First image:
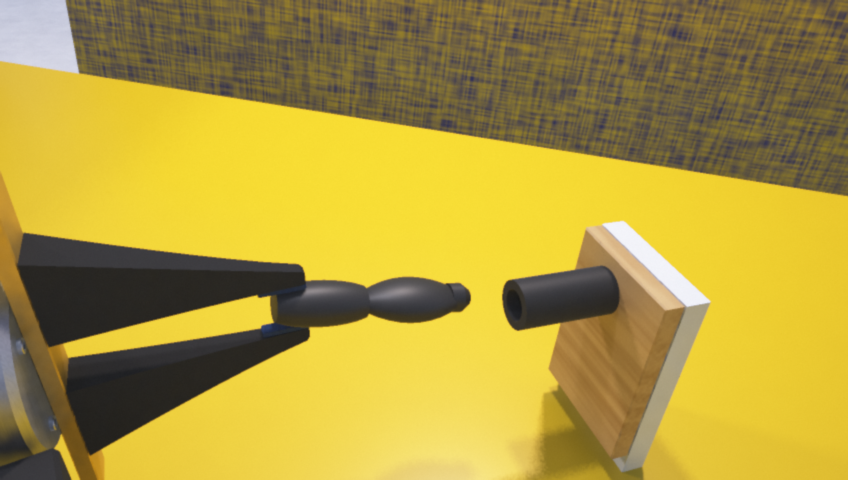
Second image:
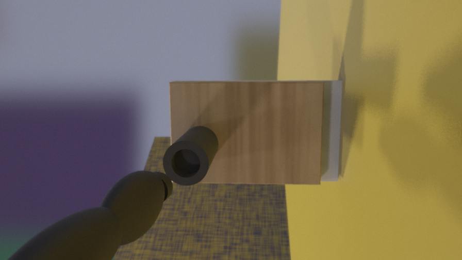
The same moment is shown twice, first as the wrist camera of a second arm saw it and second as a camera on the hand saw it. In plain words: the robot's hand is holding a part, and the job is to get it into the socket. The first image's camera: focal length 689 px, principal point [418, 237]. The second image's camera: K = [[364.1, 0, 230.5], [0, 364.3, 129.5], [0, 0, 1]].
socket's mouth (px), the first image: [514, 305]
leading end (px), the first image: [466, 297]
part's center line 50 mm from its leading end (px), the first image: [347, 302]
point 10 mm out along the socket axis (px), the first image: [492, 308]
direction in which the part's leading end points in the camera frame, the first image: [0.92, 0.00, 0.40]
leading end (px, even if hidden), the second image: [162, 183]
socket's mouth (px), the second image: [185, 163]
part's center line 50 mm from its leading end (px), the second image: [91, 239]
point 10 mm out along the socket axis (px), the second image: [181, 169]
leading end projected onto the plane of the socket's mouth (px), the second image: [173, 169]
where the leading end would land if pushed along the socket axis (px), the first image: [513, 289]
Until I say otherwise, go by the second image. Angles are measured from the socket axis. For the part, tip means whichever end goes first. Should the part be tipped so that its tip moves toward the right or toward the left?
Its tip should move toward the left.
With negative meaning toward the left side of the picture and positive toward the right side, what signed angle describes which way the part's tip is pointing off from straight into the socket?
+8°
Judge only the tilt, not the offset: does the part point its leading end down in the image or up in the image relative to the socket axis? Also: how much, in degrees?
0°
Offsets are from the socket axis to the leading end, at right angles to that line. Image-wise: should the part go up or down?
Up
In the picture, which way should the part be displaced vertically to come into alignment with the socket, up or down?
Up
